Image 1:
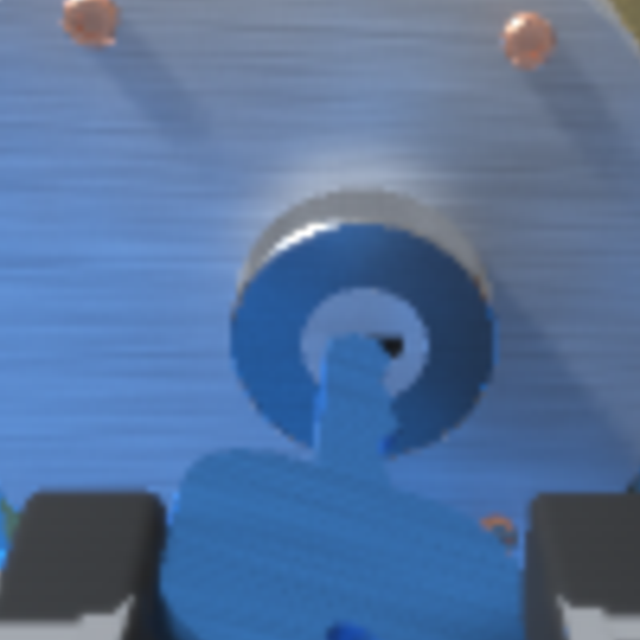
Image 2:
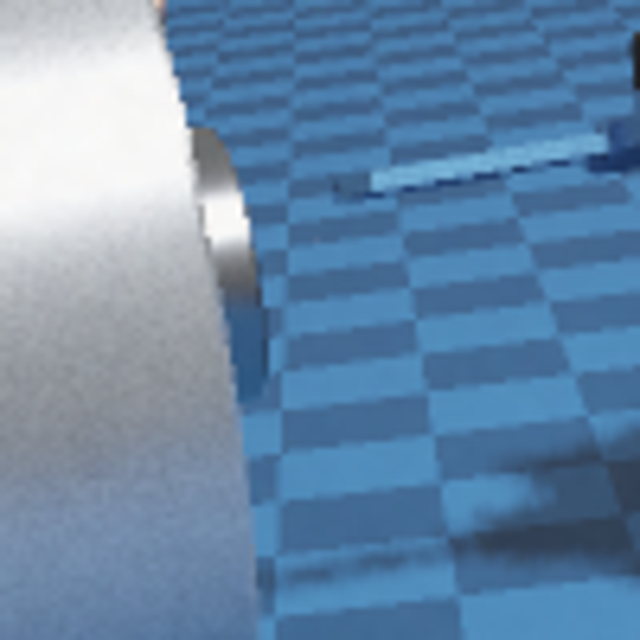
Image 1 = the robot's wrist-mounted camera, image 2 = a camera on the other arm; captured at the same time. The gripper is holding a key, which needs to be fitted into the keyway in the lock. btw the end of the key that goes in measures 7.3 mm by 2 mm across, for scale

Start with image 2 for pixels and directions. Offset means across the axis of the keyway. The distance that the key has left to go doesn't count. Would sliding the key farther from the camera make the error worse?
No
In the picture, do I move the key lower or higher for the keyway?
Move it lower in the picture.
